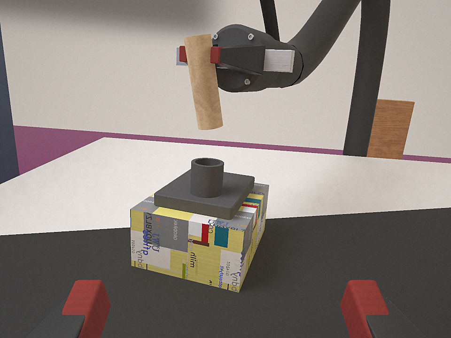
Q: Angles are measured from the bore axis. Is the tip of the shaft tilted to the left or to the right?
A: The tip is tilted to the right.
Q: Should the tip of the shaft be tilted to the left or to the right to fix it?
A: The tip should be tilted to the left.
